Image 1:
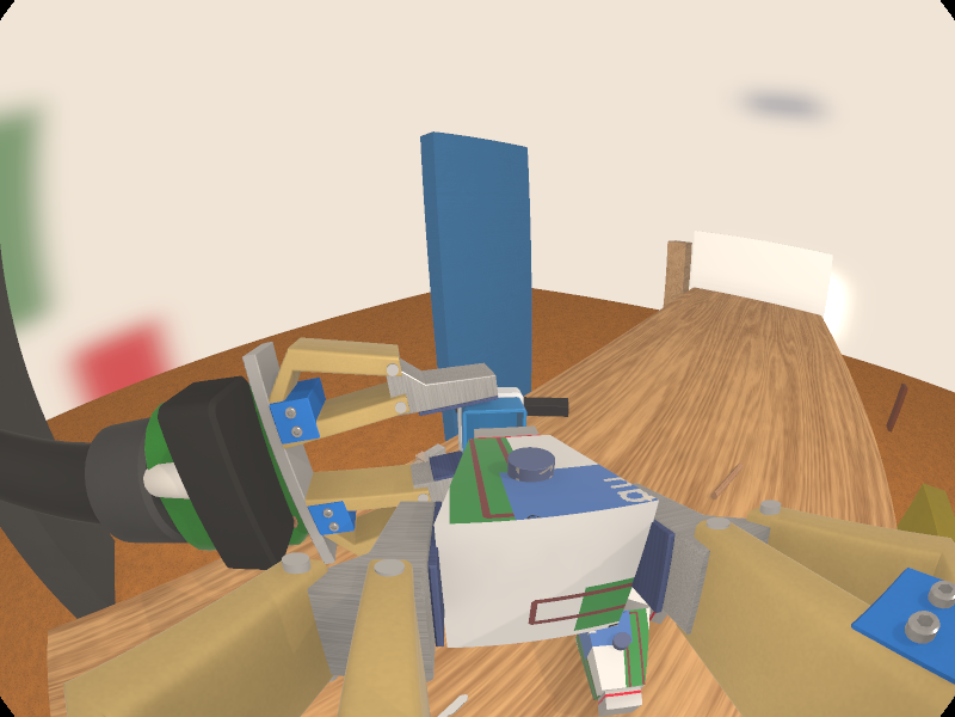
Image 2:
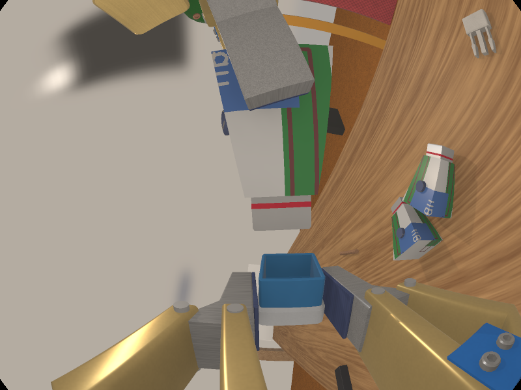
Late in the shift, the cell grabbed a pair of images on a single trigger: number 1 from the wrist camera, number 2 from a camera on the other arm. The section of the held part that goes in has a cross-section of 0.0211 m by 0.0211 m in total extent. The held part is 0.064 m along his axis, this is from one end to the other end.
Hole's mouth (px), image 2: (290, 264)
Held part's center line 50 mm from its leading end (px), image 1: (532, 547)
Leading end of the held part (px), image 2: (281, 223)
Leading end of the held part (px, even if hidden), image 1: (503, 453)
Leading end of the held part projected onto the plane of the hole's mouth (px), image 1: (497, 430)
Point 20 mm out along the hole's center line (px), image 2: (291, 220)
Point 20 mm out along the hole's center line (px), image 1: (501, 464)
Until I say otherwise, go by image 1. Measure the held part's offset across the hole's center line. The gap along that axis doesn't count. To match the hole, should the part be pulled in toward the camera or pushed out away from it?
Pushed out
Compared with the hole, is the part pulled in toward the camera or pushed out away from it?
Pulled in
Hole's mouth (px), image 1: (494, 439)
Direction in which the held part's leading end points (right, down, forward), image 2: [0.05, 0.99, 0.11]
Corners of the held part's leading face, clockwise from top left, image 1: (475, 428), (532, 426), (529, 475), (475, 478)
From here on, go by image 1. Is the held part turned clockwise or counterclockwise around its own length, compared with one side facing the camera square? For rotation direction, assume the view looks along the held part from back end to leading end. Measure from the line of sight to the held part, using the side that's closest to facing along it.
Clockwise
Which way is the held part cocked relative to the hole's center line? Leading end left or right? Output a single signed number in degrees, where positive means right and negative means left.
-0.5
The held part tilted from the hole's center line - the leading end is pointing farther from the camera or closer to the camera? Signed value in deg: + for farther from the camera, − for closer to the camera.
+1.5
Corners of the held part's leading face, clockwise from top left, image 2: (258, 218), (302, 216), (309, 228), (254, 230)
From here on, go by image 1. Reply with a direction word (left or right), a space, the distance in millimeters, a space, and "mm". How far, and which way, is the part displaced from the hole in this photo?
right 2.0 mm
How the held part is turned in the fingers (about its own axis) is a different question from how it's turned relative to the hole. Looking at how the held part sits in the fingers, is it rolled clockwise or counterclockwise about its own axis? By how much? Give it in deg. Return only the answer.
0.0°
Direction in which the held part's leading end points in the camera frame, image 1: [-0.07, -0.23, 0.97]
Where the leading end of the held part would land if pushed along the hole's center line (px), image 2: (280, 264)
